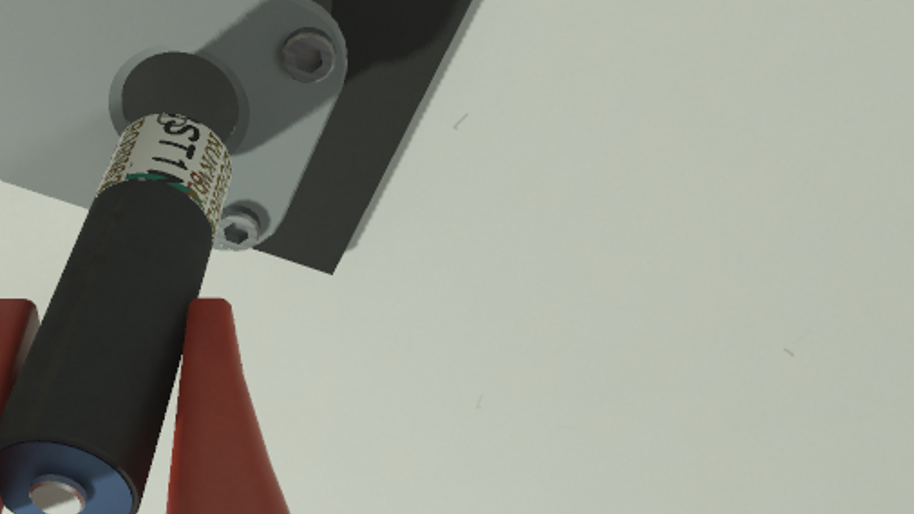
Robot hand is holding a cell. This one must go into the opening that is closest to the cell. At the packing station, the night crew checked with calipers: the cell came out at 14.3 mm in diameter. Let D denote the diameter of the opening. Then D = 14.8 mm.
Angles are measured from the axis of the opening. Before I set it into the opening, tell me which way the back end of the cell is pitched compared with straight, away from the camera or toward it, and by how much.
Away from the camera by 5°

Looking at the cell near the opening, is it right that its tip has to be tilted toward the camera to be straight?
No

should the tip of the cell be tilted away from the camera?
yes

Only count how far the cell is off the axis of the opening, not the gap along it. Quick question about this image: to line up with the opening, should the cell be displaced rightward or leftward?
It should be displaced leftward.

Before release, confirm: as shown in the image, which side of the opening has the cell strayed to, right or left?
Right

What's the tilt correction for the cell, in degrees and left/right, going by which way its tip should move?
3° left

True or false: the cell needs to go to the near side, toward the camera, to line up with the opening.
True
